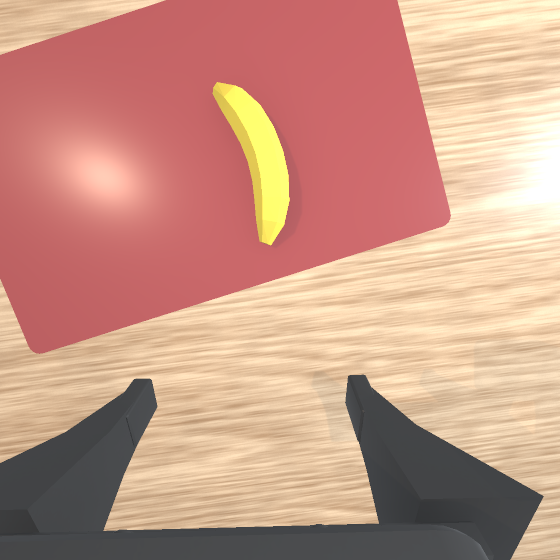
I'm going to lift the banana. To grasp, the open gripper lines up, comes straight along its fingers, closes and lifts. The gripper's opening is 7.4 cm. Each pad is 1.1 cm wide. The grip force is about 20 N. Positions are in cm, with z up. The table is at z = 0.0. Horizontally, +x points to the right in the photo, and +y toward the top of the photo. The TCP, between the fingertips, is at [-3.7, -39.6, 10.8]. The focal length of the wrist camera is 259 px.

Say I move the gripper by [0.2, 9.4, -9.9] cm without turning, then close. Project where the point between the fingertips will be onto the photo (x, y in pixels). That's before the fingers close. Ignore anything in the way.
[264, 198]

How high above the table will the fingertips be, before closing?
0.9 cm

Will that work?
Yes.

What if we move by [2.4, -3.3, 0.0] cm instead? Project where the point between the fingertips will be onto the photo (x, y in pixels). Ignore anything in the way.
[312, 470]

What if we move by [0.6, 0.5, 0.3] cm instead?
[266, 381]

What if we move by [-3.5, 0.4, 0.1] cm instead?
[159, 383]

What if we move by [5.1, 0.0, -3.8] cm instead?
[353, 353]
